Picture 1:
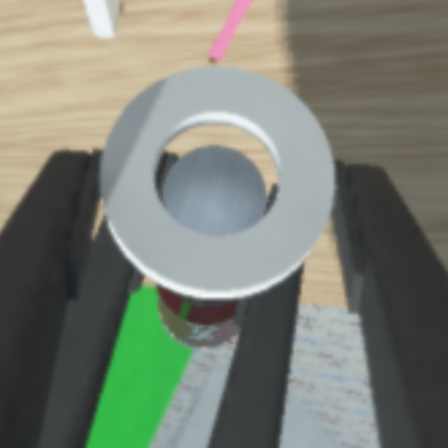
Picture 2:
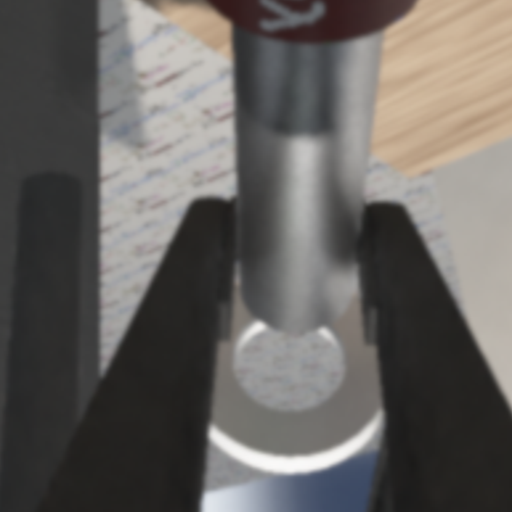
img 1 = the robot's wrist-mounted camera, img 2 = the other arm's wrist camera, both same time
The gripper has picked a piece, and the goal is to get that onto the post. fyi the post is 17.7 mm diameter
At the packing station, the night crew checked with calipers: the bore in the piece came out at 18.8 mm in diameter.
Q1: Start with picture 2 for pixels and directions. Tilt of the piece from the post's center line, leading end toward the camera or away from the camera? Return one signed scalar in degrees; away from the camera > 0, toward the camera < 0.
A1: -0.2
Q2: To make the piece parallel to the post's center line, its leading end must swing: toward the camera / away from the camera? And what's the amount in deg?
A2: away, 0.2°
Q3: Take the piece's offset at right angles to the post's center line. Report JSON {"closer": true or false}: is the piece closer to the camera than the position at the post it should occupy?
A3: {"closer": true}
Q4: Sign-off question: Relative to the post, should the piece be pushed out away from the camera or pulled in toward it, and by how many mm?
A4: Out away from the camera, 3.1 mm
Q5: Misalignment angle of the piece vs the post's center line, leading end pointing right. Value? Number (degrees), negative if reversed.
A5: 0.0
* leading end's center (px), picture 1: [216, 182]
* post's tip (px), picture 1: [215, 194]
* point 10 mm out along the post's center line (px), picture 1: [216, 175]
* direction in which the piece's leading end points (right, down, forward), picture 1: [0.00, 0.44, 0.90]
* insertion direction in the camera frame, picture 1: [0.00, 0.43, 0.90]
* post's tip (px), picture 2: [295, 283]
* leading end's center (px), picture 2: [289, 357]
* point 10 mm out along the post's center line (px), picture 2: [294, 319]
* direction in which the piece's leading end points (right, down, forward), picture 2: [0.00, -0.72, -0.69]
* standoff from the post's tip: 16.6 mm
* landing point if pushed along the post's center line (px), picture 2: [291, 300]
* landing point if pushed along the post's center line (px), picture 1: [213, 212]
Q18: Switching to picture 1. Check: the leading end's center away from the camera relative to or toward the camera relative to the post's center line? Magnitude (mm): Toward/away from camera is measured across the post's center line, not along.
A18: toward, 3.2 mm
